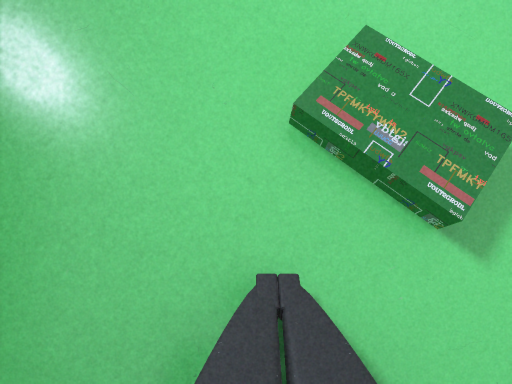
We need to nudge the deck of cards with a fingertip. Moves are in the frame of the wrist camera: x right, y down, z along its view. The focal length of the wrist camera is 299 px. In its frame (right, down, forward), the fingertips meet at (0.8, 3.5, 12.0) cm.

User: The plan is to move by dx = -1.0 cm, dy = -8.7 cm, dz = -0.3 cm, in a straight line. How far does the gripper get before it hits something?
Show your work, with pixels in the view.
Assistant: Path of the gripper's tip: (277, 279) to (252, 59)
Height above the table: 0.6 cm to 3.7 cm
Nothing is in the way.
Answer: All the way
